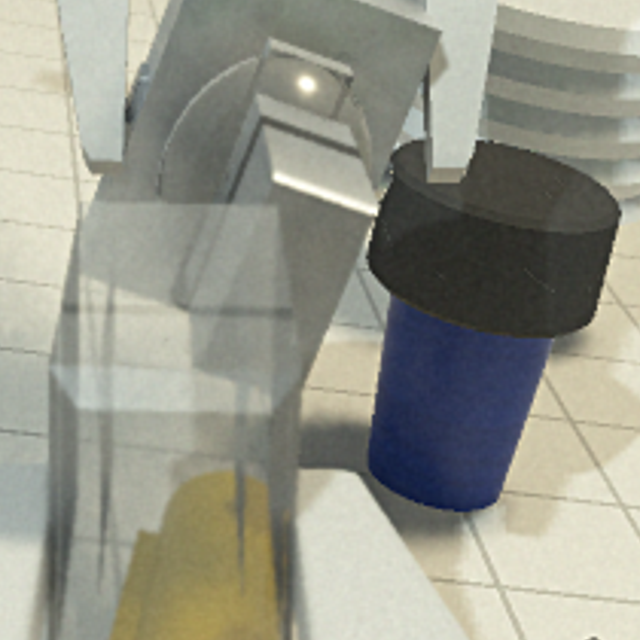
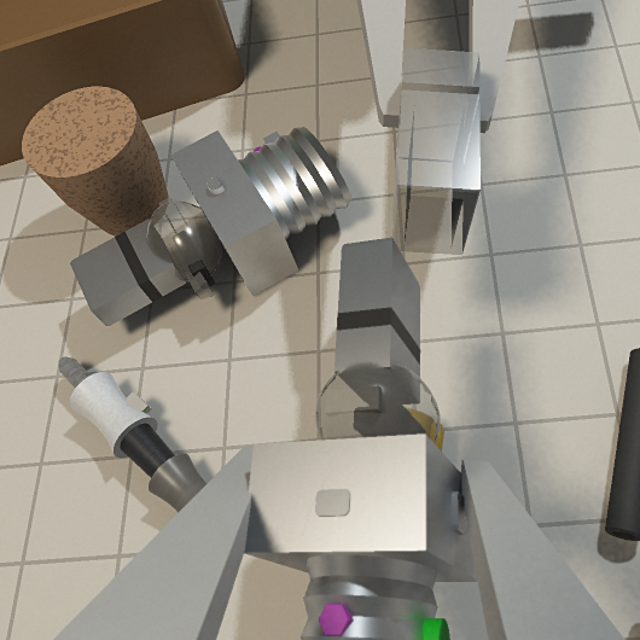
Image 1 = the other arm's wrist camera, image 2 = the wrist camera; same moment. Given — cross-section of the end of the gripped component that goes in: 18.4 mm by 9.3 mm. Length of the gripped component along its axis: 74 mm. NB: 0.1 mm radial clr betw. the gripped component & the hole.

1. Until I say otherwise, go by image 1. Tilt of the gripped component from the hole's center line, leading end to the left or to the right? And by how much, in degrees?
1 degree right

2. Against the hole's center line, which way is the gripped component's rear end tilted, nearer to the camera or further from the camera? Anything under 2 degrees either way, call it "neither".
neither

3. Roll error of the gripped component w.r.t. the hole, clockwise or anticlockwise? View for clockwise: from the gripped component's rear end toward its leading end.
anticlockwise

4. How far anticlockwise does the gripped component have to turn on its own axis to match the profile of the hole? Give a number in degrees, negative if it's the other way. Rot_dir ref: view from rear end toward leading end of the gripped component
-19

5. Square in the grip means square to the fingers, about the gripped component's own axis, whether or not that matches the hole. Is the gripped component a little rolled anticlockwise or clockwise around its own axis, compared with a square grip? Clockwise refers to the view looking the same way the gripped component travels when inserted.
anticlockwise
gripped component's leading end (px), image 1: (285, 292)
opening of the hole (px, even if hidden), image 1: (175, 352)
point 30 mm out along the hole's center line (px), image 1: (178, 228)
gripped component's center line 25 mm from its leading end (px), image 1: (265, 194)
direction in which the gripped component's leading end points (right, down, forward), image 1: [0.01, 0.23, -0.97]
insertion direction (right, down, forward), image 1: [-0.02, 0.20, -0.98]
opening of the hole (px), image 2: (432, 223)
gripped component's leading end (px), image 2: (383, 264)
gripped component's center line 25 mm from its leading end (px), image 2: (379, 395)
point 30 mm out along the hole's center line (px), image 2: (428, 373)
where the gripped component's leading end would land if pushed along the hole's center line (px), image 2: (385, 217)
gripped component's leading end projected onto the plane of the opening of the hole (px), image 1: (292, 338)

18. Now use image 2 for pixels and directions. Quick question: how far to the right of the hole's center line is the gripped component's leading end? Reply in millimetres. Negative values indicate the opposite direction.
-8.8

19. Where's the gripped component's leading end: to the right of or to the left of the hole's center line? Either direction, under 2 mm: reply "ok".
left
